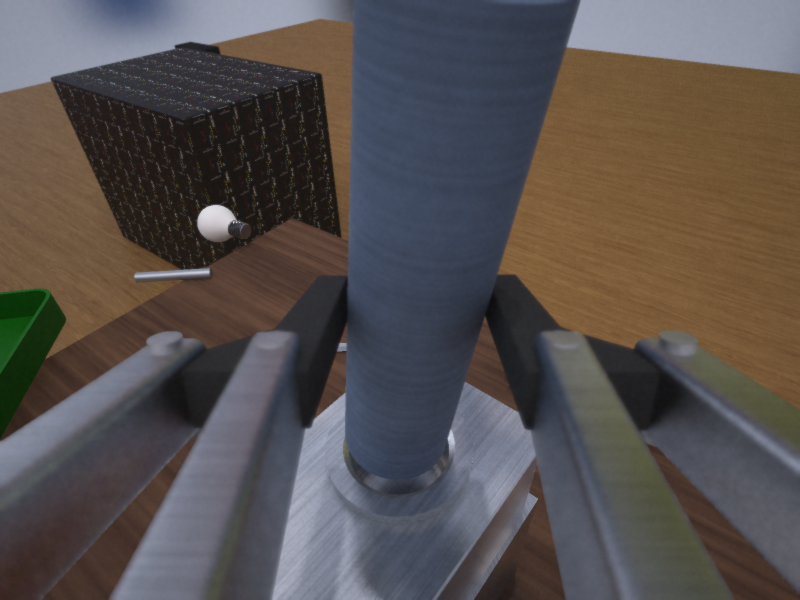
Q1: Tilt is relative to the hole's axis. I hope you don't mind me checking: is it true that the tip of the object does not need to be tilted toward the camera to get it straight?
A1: No
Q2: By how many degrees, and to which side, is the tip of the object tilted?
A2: 6.4° to the left
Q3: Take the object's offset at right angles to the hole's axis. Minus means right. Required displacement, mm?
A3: -0.6 mm
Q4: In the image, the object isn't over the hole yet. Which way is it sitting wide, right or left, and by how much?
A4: Left, 0.6 mm
